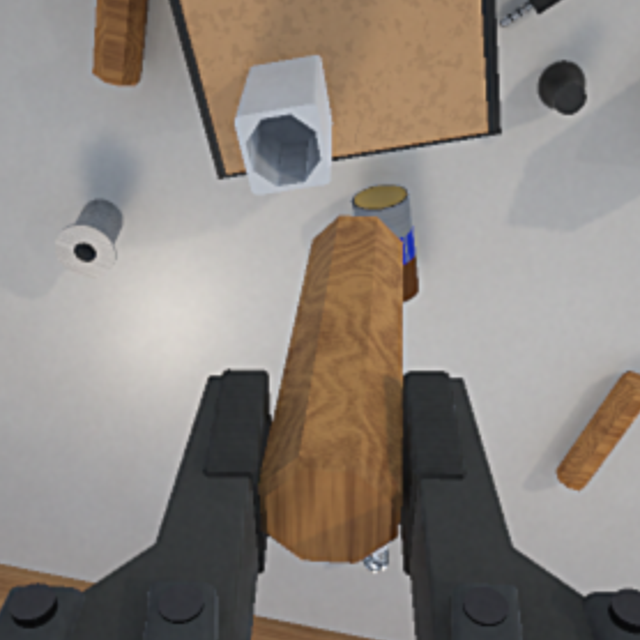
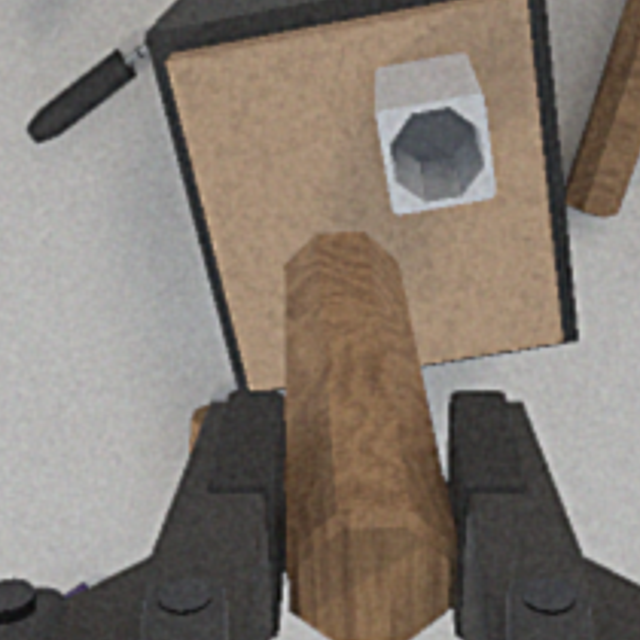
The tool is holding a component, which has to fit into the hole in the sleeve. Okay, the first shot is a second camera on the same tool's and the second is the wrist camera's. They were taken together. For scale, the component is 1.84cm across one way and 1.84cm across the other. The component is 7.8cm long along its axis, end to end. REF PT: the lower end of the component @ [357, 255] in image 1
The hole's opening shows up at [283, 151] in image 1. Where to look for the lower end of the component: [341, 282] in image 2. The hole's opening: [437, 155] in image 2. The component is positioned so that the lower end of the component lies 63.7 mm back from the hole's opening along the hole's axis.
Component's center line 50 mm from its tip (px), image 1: [342, 395]
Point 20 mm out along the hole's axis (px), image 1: [279, 182]
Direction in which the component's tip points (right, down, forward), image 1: [0.06, -0.58, 0.81]
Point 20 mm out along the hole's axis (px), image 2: [442, 183]
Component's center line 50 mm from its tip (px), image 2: [359, 448]
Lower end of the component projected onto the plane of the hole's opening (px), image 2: [347, 171]
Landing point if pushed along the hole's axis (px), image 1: [354, 140]
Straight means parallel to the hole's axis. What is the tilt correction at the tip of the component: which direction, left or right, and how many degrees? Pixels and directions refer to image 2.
Right, 3°
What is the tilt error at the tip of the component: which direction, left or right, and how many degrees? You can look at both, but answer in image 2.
Left, 3°
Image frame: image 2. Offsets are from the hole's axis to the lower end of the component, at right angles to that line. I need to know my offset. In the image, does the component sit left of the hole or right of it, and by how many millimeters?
Left of it, 19.2 mm
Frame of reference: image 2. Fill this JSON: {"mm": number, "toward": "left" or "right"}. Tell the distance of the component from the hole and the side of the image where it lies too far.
{"mm": 19.2, "toward": "left"}
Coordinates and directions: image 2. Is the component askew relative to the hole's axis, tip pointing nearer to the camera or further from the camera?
Nearer
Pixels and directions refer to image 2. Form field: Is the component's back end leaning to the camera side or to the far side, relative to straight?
The back end leans 3° to the far side.
